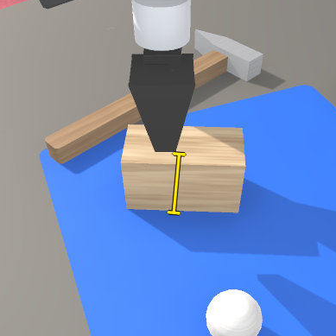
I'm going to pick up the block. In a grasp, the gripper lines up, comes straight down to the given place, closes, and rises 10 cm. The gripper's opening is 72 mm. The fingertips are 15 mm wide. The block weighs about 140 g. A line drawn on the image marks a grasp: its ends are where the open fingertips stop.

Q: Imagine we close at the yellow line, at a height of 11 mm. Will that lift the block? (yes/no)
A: yes
